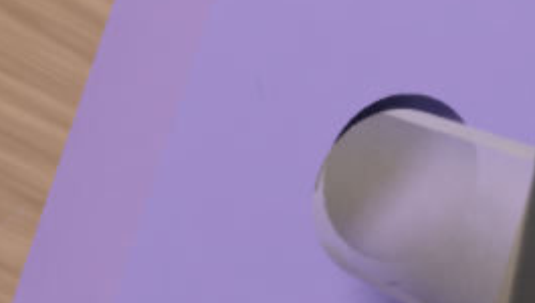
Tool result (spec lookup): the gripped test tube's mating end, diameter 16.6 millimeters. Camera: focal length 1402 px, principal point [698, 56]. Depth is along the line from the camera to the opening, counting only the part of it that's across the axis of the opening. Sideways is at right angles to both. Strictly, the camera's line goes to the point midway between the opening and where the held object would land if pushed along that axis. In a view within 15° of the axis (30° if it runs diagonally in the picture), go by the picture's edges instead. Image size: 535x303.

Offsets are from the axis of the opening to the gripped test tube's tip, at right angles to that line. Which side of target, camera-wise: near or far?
Near.
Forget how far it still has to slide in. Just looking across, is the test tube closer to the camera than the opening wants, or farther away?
closer
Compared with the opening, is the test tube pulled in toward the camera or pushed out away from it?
Pulled in
